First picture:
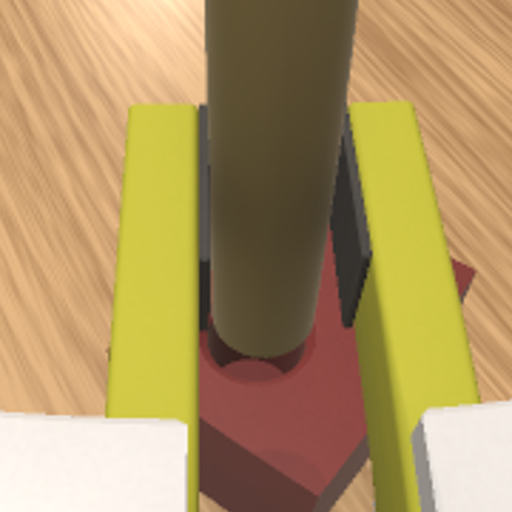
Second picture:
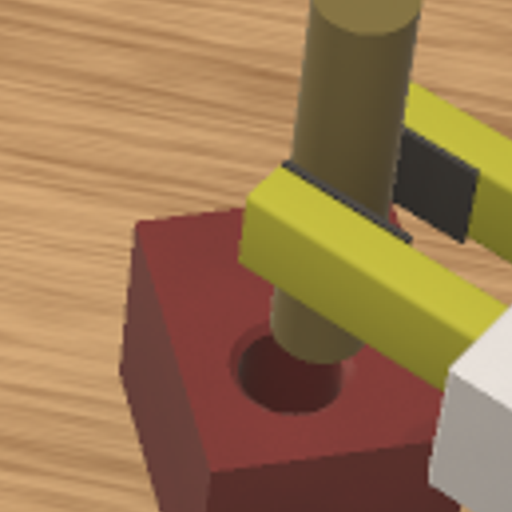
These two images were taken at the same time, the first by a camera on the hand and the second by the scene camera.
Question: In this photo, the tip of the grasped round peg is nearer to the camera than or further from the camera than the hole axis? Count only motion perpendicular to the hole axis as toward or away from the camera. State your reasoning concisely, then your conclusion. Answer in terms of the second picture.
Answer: The second picture: leading end at (320, 323), hole at (291, 367)
The first picture: leading end at (263, 313), hole at (257, 334)
Let g be the gap along the axis, d the offset away from the second picture's camera, and s the offset to the right in the second picture
s ≈ 3.4 mm
In the second picture it looks 7.4 mm out along the axis: 0.64 g + 0.77 d = 7.4
In the first picture it looks 0.6 mm across the axis (right is positive): 0.79 d + 0.61 s = 0.6
Solving: g = 13.8 mm, d = -1.9 mm
So: nearer
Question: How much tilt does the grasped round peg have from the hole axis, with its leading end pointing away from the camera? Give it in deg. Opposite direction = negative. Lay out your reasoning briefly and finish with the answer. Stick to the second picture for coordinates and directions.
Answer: If it were straight, the grasped round peg would be seen about 40° from end-on
It's seen about 39° from end-on
Its rear end leans 40 - 39 = 1° nearer to the camera, so its leading end points further from the camera
So: 1
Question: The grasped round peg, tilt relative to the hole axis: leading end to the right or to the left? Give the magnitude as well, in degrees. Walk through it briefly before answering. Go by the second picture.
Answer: Leading end at (320, 323)
50 mm back along its center line: (350, 112)
If it were straight, that would be at (355, 107)
The difference has a component of 4.0 px to the left
At about 6.76 px/mm, that's 4.0 / 6.76 = 0.6 mm
Its rear end leans asin(0.6 / 50) = 1° that way, so its leading end points to the right
So: 1° right
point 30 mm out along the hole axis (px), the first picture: (268, 234)
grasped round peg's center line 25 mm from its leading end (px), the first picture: (269, 220)
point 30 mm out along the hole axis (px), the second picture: (310, 244)
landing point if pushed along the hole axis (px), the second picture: (311, 379)
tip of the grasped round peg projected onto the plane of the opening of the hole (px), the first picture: (258, 353)
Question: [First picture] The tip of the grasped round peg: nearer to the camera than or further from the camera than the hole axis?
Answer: nearer
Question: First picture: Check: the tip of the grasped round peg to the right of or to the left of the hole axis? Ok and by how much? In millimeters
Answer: 0.6 mm right
